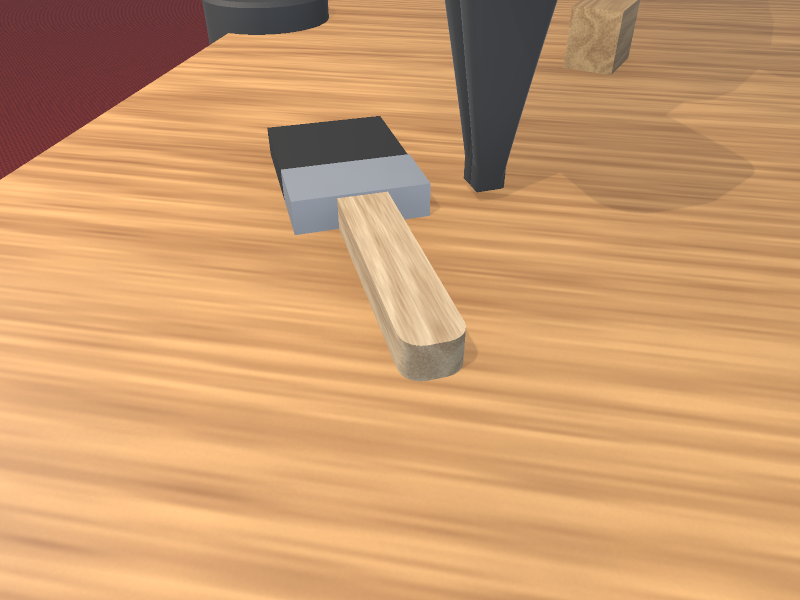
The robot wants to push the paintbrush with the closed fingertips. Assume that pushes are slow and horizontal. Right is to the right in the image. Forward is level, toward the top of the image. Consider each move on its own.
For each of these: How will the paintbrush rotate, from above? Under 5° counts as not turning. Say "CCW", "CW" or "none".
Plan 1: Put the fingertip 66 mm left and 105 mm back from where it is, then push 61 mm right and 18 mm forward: CCW
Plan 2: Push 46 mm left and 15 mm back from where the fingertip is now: none
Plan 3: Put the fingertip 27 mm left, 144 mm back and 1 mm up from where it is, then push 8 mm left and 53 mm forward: none
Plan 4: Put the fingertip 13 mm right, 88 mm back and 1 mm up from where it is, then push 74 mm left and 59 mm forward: CW
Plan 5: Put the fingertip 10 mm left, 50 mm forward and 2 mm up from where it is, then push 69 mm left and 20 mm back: CCW
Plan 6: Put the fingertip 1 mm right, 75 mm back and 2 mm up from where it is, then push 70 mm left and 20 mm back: CW
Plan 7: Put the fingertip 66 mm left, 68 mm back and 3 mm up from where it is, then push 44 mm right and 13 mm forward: CCW
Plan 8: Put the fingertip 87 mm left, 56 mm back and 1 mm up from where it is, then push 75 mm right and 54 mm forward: CCW
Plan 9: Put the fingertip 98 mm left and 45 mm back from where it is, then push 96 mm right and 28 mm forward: CCW
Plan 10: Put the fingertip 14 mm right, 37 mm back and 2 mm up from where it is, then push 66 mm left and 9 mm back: CW
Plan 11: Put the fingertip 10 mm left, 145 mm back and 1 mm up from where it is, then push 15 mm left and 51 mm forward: none
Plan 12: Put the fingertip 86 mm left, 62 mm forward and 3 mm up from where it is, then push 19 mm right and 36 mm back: none
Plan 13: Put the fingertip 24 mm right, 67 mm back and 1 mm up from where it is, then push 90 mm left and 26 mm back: CW
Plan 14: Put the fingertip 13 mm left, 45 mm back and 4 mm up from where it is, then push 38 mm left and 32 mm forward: none
